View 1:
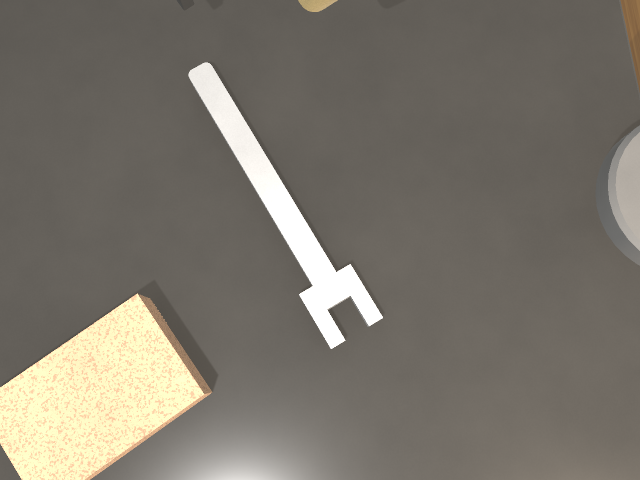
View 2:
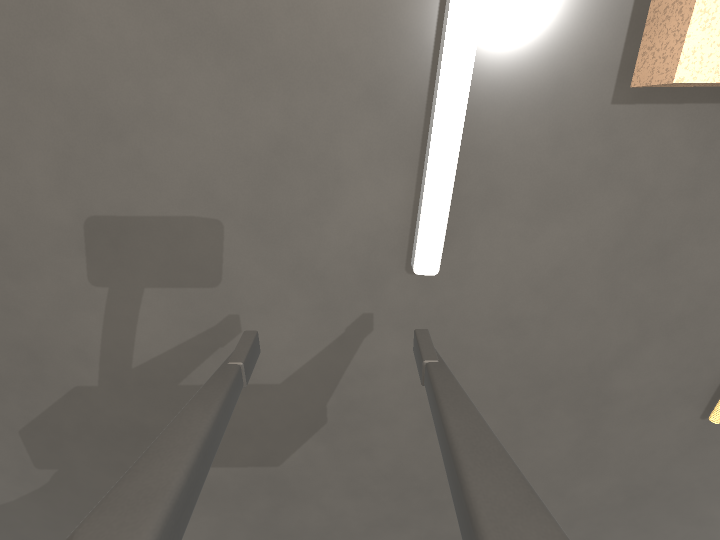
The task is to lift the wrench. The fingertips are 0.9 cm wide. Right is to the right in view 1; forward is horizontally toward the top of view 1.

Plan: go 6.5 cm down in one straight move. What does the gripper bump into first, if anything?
The table
